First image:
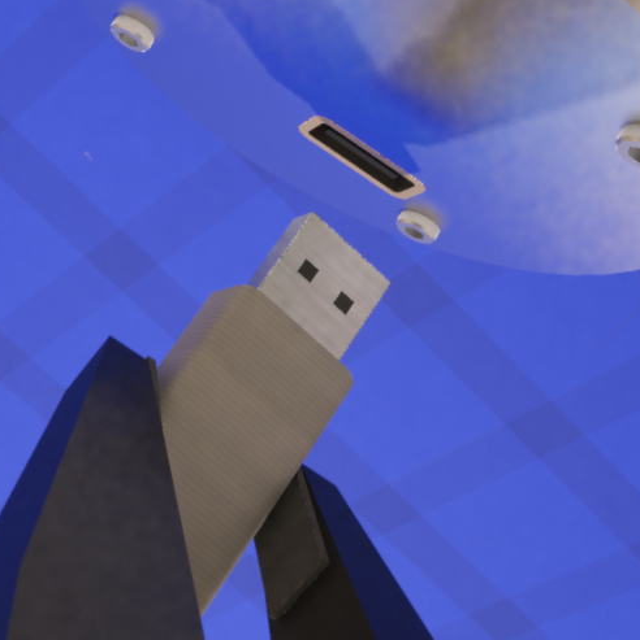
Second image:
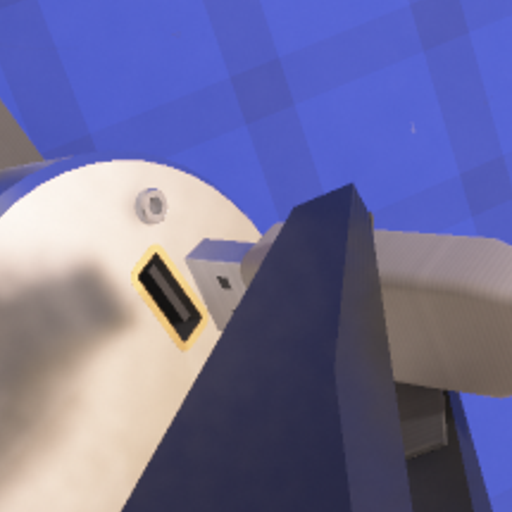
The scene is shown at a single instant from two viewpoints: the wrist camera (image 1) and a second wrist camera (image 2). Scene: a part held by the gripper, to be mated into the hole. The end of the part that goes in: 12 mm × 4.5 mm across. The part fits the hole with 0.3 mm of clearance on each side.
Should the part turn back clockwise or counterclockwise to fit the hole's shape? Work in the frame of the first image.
counterclockwise

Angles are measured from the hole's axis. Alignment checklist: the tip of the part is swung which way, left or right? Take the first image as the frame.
right

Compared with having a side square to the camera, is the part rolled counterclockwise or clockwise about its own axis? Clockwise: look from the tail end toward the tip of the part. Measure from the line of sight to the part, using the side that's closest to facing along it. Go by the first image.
clockwise

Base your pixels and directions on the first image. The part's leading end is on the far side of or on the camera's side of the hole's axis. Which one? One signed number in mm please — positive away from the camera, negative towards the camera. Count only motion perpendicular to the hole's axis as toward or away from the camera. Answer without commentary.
-1

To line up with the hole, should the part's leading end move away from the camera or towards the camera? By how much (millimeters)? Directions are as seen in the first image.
away, 1 mm

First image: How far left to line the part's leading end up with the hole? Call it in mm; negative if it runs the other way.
3

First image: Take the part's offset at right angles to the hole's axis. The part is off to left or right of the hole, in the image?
Right

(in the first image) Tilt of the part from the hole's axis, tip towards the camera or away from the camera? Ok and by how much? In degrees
away, 6.6 degrees

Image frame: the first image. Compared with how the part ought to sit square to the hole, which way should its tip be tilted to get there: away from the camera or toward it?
Toward it
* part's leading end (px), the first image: [342, 249]
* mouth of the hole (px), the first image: [361, 158]
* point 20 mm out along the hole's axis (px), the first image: [276, 308]
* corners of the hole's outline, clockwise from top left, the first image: [306, 132], [324, 121], [417, 185], [396, 193]
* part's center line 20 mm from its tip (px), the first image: [243, 393]
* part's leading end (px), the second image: [210, 284]
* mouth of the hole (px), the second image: [170, 297]
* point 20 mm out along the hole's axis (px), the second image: [278, 289]
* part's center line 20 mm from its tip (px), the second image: [328, 298]
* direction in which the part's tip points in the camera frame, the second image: [-0.77, 0.03, 0.63]
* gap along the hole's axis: 11 mm
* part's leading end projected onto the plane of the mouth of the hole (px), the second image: [154, 289]
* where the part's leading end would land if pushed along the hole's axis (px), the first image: [387, 170]
